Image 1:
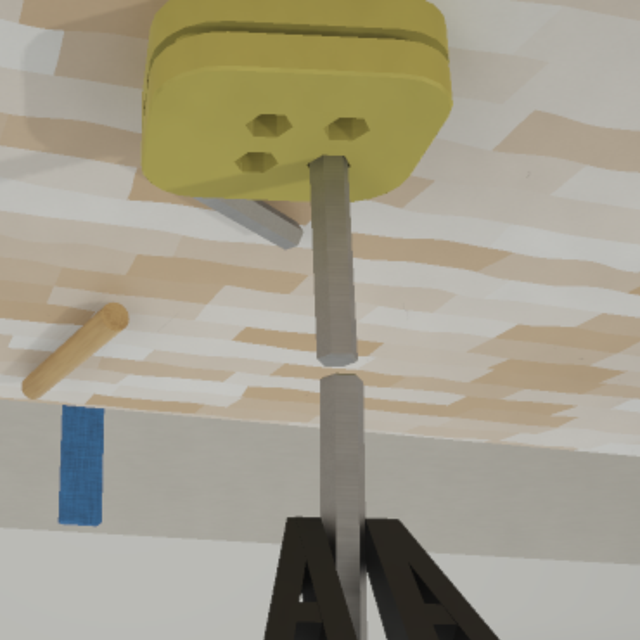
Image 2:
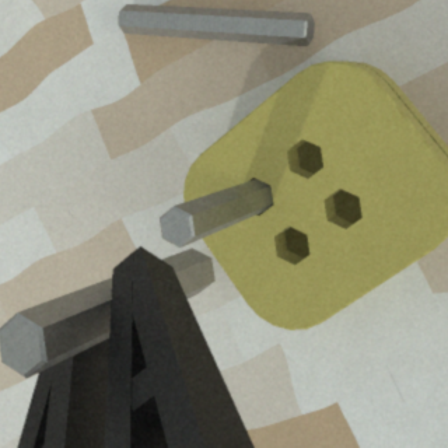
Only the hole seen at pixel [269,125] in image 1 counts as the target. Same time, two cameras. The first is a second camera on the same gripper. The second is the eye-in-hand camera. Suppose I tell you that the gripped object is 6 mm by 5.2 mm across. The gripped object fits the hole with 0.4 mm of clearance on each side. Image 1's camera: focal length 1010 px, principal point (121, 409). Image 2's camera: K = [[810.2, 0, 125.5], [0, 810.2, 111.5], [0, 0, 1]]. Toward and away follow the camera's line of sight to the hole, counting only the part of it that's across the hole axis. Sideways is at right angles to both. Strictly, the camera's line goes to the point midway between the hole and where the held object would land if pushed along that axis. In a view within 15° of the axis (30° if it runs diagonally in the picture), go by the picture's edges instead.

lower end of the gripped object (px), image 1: (341, 378)
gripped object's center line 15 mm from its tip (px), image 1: (342, 486)
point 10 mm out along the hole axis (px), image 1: (270, 188)
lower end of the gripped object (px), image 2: (196, 270)
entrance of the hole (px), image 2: (342, 208)
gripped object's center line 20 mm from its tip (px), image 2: (122, 302)
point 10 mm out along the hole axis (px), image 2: (325, 218)
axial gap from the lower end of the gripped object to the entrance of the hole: 37 mm
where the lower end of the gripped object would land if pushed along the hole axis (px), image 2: (286, 224)
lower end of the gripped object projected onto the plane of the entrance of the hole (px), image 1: (330, 141)
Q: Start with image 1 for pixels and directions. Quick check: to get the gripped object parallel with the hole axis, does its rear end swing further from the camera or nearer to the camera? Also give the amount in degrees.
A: nearer, 1°
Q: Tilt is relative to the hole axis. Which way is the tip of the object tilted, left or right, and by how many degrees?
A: Right, 2 degrees
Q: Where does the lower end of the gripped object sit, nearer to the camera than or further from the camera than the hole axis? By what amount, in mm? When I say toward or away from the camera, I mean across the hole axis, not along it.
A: further, 6 mm
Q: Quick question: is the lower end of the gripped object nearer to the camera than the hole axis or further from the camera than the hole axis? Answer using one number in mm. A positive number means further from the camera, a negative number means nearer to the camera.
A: 6
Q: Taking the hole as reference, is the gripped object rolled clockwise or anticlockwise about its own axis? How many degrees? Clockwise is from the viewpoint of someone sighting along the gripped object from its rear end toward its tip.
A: anticlockwise, 2°
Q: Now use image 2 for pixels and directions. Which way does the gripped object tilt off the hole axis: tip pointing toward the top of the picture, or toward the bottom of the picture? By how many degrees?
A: down, 2°
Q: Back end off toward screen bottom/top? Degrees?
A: Toward screen top, 2°
